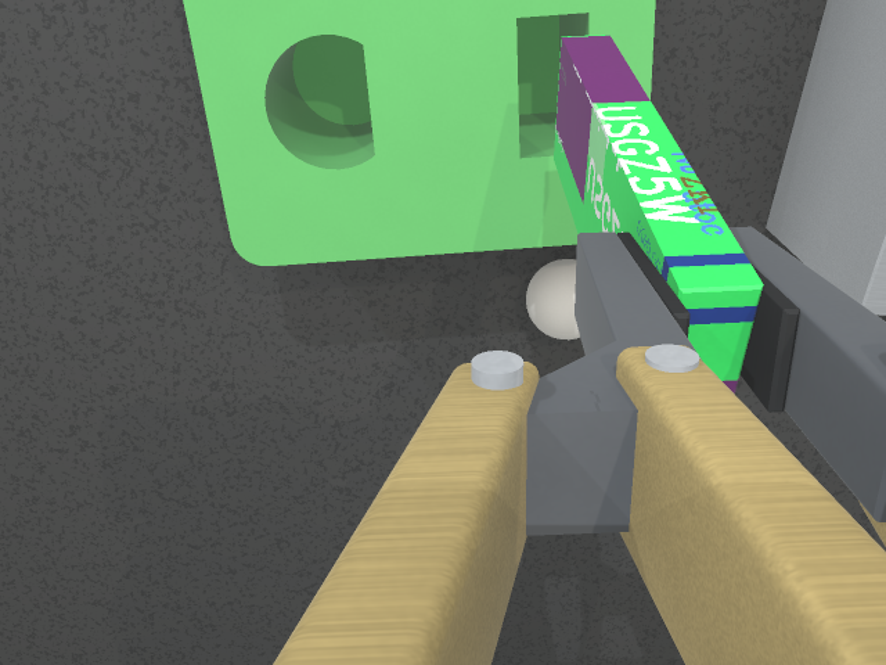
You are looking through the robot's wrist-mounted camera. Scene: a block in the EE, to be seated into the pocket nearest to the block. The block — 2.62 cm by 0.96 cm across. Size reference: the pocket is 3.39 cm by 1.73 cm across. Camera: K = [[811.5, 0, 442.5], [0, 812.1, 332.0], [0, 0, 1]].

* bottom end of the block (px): (580, 99)
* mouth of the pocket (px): (553, 88)
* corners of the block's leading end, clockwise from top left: (560, 35), (609, 34), (597, 156), (553, 158)
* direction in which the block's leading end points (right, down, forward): [-0.04, -0.62, 0.79]
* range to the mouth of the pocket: 21.1 cm
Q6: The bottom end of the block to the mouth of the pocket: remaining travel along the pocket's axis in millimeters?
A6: Hard to tell when looking along the axis: roughly 25 to 47 mm. A side view would settle it.
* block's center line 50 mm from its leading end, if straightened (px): (636, 167)
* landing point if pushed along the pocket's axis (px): (555, 69)
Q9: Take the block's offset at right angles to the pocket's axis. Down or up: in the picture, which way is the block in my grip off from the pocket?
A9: up
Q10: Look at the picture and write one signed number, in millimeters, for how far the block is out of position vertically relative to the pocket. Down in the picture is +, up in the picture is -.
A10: -4.4 mm
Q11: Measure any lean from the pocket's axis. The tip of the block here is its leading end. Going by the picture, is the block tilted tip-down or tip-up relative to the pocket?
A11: tip-up
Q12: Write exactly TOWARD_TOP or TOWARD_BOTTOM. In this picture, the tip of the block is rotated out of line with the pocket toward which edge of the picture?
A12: TOWARD_TOP
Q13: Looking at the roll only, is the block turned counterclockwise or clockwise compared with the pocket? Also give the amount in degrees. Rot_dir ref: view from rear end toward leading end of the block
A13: clockwise, 2°
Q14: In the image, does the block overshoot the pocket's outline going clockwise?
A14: Yes.
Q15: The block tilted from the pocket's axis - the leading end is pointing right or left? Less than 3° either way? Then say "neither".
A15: neither
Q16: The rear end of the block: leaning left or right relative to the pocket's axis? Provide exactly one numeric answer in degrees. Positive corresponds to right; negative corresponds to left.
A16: 1
